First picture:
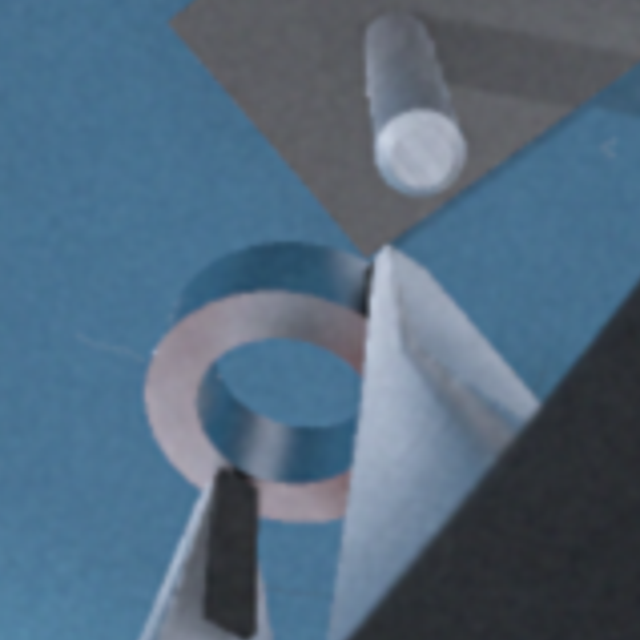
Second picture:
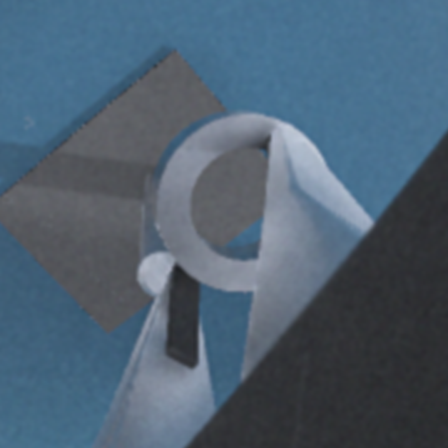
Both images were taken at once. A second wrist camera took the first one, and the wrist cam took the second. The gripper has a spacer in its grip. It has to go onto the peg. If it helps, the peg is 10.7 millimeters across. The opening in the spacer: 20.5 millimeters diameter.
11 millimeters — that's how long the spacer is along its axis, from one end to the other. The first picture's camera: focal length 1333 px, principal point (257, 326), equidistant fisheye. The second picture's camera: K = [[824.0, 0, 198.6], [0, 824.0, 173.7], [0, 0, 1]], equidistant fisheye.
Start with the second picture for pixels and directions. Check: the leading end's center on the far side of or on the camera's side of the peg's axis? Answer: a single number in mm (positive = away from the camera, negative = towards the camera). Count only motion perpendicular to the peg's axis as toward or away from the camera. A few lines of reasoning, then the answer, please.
The second picture: leading end at (234, 194), peg at (163, 278)
The first picture: leading end at (300, 358), peg at (421, 157)
Let g be the gap along the axis, d the offset away from the second picture's camera, and s the offset to the right in the second picture
s ≈ 15.9 mm
In the second picture it looks -15.8 mm out along the axis: 0.43 g + 0.9 d - 0.1 s = -15.8
In the first picture it looks 20.1 mm out along the axis: 0.31 g - 0.94 d - 0.14 s = 20.1
Solving: g = 9.9 mm, d = -20.5 mm
Final answer: -20.5

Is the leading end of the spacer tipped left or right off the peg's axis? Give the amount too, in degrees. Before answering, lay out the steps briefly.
Leading end at (234, 194)
10 mm back along its center line: (246, 204)
If it were straight, that would be at (239, 213)
The difference has a component of 7.6 px right
At about 5.6 px/mm, that's 7.6 / 5.6 = 1.4 mm
Its back end leans asin(1.4 / 10) = 8° that way, so its leading end points left
Final answer: left, 8°

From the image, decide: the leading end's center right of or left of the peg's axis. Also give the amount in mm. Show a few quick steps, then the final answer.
Leading end at (234, 194), peg at (163, 278)
Gap along the axis ≈ 9.7 mm
Pushed straight on, it lands at (230, 178)
Its miss has a component of 77.5 px right
Scale that way ≈ 4.88 px/mm
Offset = 77.5 / 4.88 = 15.9 mm
Final answer: right, 15.9 mm

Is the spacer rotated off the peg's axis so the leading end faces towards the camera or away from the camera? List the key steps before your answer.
Leading end at (234, 194)
10 mm back along its center line: (246, 204)
If it were straight, that would be at (239, 213)
The difference has a component of 7.8 px towards the camera
At about 5.25 px/mm, that's 7.8 / 5.25 = 1.5 mm
Its back end leans asin(1.5 / 10) = 9° that way, so its leading end points away from the camera
Final answer: away
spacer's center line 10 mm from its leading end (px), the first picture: (287, 410)
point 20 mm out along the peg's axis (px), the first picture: (434, 216)
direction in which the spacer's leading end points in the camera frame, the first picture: [0.17, -0.56, 0.81]
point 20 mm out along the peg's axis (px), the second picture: (163, 323)
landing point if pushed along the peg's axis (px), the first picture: (301, 324)
